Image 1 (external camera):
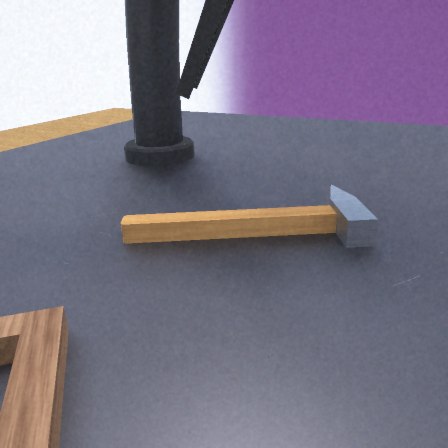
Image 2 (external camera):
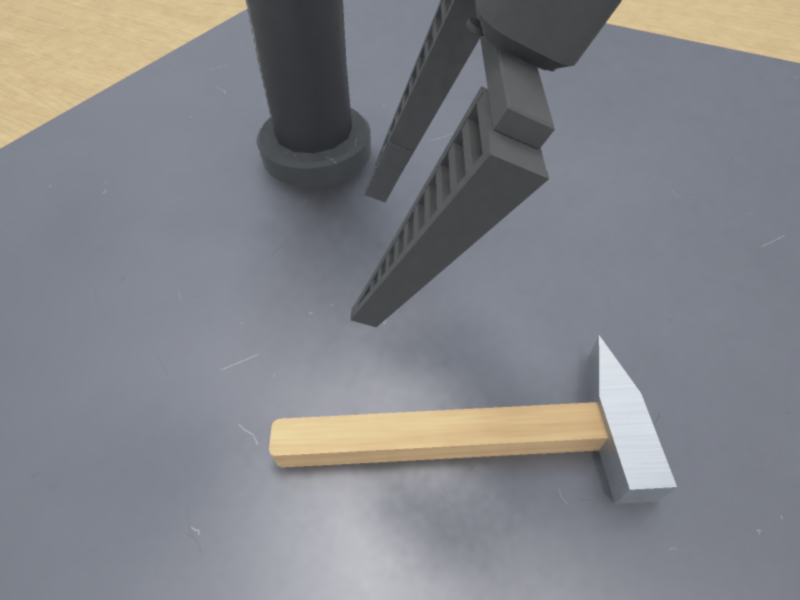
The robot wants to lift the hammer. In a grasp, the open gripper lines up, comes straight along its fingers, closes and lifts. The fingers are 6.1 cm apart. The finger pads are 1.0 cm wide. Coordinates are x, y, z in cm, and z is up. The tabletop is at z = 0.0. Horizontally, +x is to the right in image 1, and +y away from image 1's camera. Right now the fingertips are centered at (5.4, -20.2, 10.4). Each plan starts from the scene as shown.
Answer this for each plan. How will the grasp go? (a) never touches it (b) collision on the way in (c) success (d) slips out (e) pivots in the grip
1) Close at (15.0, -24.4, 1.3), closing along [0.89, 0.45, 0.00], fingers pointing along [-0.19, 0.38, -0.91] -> b
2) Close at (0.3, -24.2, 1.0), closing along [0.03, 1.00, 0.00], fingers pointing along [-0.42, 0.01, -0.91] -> e
